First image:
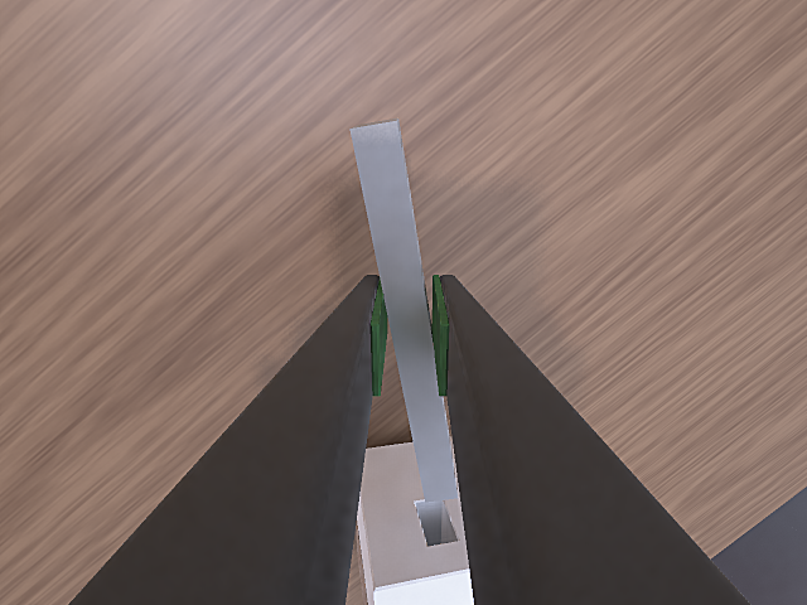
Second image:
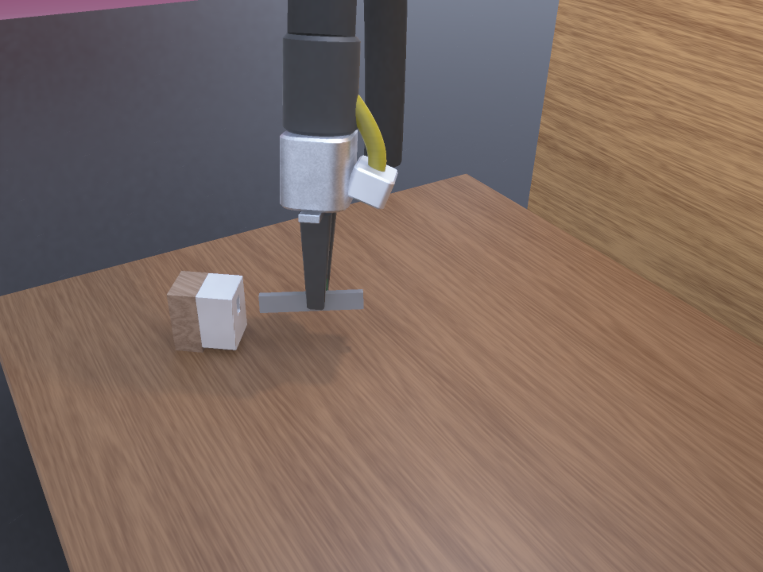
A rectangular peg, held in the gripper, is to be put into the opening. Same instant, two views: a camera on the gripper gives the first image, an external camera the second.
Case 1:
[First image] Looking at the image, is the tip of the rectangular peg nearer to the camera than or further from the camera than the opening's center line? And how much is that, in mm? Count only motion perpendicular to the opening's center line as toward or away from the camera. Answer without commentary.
Nearer, 3.4 mm
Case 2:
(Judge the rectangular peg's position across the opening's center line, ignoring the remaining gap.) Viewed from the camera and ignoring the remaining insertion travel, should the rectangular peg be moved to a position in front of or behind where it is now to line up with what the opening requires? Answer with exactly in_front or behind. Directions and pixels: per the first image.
behind
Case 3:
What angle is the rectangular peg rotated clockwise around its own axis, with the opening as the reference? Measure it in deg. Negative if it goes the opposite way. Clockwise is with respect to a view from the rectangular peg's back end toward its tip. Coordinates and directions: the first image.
+12
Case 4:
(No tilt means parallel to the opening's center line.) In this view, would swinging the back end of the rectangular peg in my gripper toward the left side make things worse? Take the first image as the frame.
Yes
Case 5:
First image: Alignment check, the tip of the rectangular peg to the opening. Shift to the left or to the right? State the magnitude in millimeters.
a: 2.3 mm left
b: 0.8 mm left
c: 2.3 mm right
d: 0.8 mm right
b
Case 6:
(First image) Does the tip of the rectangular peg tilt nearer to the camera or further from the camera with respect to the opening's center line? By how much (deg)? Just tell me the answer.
Further, 4°
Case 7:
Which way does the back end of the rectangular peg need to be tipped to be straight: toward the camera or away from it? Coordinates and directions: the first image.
The back end needs to be tipped away from the camera.
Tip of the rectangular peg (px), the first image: (439, 476)
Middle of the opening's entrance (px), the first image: (435, 519)
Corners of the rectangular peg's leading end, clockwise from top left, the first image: (423, 457), (452, 454), (458, 498), (425, 502)
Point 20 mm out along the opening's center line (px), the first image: (437, 459)
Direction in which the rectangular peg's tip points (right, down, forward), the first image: [0.16, 0.91, 0.39]
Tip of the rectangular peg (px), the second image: (259, 303)
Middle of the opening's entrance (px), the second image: (238, 305)
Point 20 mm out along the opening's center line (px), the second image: (262, 306)
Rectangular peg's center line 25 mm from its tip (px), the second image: (290, 301)
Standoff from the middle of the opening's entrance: 17.7 mm
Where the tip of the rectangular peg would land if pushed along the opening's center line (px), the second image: (238, 301)
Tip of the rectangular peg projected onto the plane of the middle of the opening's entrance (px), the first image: (438, 530)
